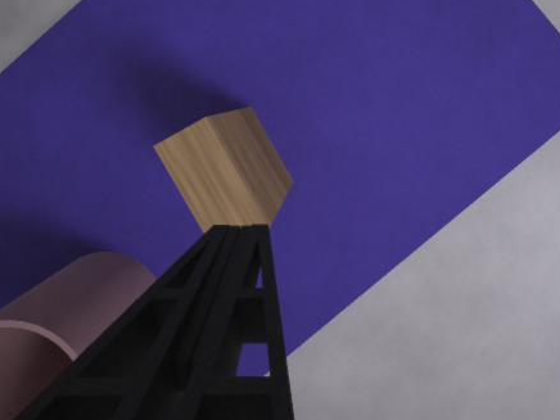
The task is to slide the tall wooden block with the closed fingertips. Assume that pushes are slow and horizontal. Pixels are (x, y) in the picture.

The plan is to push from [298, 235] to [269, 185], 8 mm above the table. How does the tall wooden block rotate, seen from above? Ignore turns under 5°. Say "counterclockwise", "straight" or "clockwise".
straight
